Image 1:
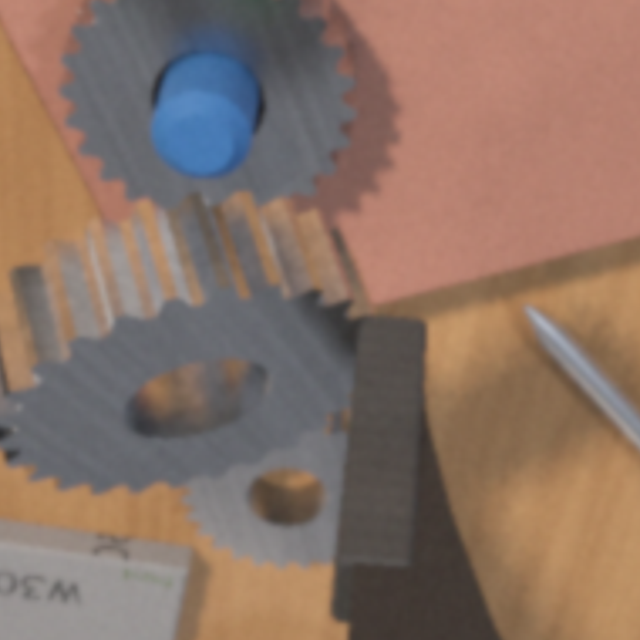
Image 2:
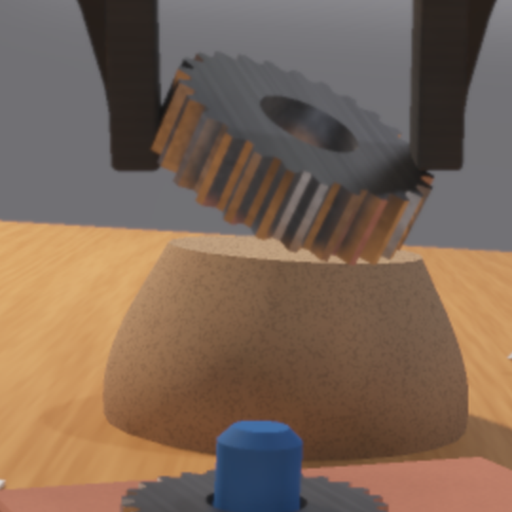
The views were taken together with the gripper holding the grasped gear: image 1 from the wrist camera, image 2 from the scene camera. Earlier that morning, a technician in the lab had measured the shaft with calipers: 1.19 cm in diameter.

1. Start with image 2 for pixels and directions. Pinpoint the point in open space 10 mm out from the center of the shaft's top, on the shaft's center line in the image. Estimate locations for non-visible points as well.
[264, 355]
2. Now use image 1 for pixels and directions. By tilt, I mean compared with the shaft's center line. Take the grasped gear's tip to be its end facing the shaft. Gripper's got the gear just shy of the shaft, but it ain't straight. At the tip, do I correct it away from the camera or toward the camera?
Away
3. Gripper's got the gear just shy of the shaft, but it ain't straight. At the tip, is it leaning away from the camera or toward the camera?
Toward
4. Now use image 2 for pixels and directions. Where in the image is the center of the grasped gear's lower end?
[279, 186]
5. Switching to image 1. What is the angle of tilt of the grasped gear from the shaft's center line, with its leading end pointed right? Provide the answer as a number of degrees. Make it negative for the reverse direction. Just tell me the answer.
-23
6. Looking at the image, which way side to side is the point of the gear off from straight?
Left
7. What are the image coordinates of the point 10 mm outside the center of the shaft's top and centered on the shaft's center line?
[190, 188]
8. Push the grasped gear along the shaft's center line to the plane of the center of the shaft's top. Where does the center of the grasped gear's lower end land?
[206, 144]
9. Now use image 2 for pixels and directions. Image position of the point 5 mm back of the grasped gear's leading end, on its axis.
[294, 155]
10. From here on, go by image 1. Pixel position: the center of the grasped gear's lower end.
[172, 312]
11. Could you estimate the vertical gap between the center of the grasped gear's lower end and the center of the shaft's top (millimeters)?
33.3 mm
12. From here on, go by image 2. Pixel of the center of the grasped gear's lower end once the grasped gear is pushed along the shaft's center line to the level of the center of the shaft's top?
[266, 426]
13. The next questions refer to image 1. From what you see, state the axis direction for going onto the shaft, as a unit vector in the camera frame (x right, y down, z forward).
[-0.03, -0.60, 0.80]
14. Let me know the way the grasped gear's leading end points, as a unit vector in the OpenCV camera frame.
[-0.32, -0.82, 0.47]
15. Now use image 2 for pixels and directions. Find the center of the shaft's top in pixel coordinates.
[260, 426]
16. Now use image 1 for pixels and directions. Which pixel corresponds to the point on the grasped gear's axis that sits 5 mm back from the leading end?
[185, 355]
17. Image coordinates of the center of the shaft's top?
[199, 144]
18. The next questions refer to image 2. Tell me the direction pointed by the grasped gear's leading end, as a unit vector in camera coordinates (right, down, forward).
[-0.45, 0.80, 0.40]
